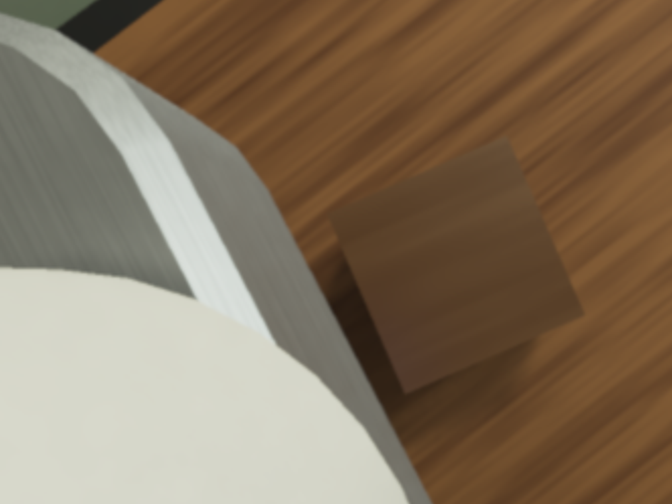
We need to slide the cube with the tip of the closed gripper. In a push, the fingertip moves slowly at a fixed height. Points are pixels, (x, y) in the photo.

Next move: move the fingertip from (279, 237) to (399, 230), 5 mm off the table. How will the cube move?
It slides, and turns clockwise by about 15° (seen from above).
